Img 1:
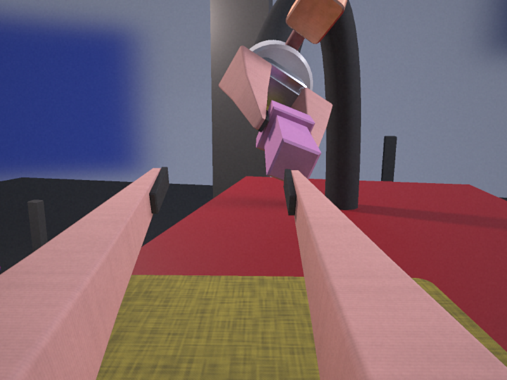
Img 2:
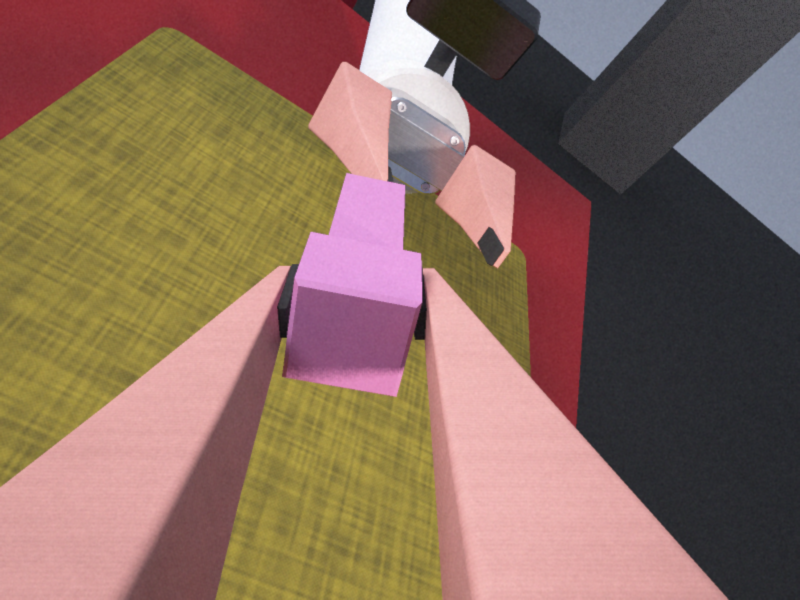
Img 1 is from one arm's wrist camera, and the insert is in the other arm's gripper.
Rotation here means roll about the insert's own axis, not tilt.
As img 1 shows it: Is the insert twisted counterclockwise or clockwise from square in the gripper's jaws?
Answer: counterclockwise
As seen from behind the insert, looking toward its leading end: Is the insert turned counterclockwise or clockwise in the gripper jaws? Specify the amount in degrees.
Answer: 10.4° clockwise
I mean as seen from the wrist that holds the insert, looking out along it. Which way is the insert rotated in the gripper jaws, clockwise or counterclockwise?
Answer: clockwise
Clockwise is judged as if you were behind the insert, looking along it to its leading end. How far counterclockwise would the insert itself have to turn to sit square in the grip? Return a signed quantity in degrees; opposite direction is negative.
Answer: 10.4
